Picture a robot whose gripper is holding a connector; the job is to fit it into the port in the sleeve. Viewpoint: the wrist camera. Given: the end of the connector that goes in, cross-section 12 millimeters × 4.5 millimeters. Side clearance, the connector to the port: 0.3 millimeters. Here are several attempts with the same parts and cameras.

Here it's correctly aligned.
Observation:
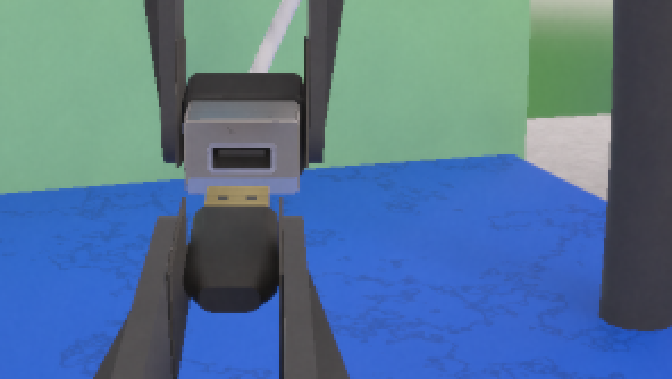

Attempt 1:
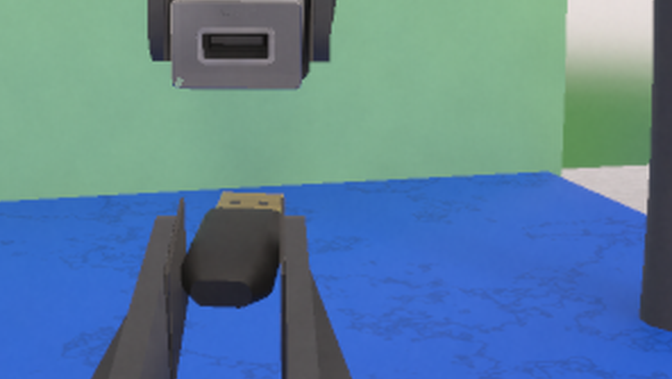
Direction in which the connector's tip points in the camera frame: [0.07, -0.35, 0.94]

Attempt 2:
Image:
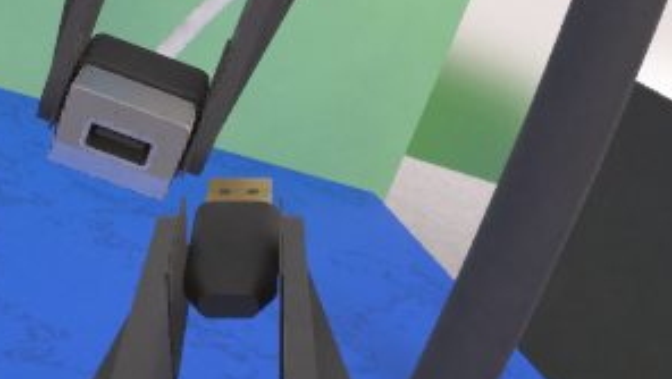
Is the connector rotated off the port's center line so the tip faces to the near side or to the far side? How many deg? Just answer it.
Near side, 3°
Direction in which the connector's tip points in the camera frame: [-0.01, -0.47, 0.88]

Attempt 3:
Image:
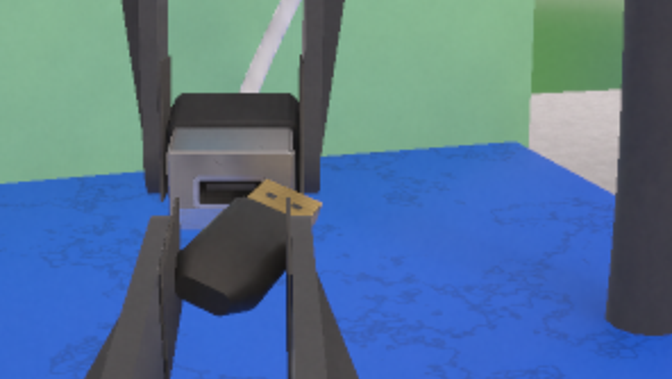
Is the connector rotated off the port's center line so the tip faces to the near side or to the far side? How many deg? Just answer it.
Far side, 1°
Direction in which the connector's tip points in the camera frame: [0.33, -0.37, 0.87]

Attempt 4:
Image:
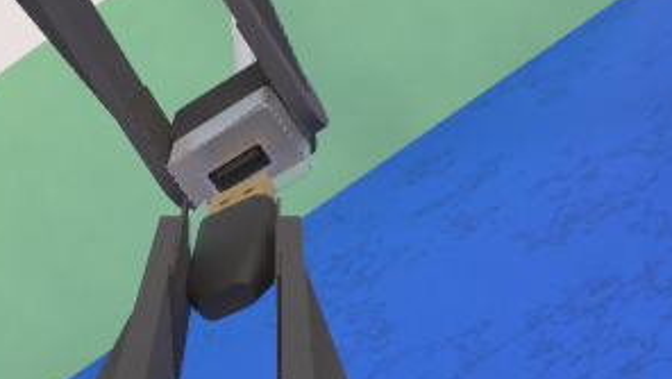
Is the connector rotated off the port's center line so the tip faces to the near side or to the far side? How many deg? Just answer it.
Near side, 2°
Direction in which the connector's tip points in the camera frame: [0.01, -0.43, 0.90]

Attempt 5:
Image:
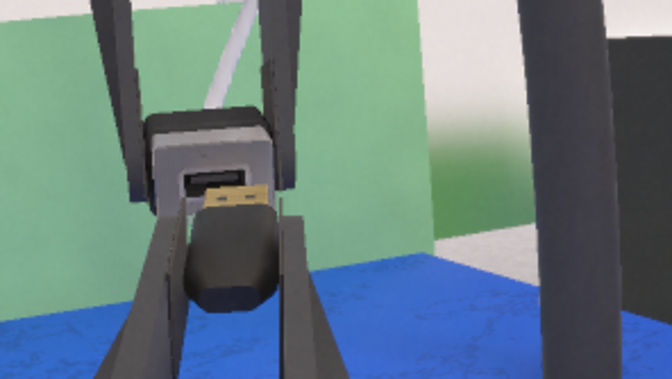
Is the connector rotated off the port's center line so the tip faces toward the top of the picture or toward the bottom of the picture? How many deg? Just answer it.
Up, 8°
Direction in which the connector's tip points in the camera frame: [-0.03, -0.40, 0.92]

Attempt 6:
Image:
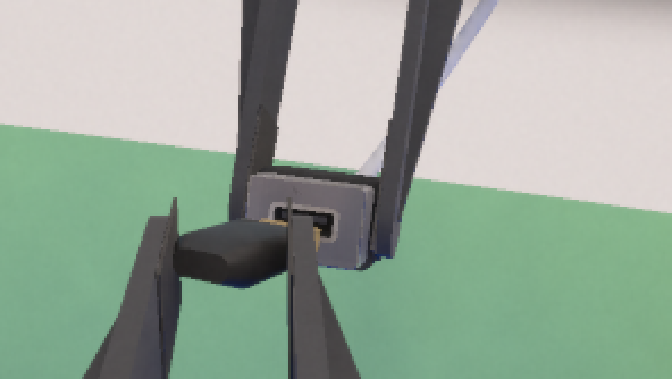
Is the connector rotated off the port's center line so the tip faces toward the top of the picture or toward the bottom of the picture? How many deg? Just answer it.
Up, 3°
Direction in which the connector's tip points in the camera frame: [0.33, -0.09, 0.94]

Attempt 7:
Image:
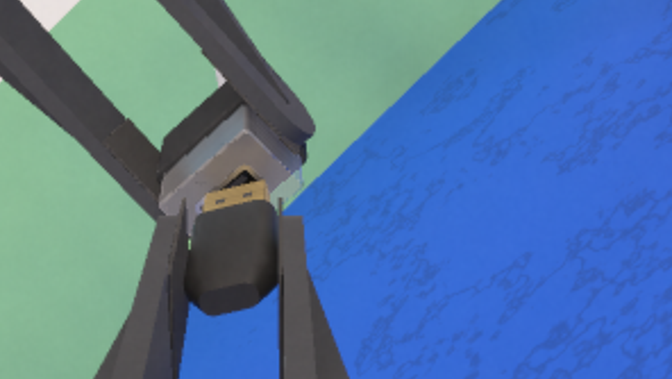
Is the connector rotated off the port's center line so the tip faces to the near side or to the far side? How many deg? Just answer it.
Far side, 4°
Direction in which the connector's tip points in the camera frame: [-0.03, -0.40, 0.92]
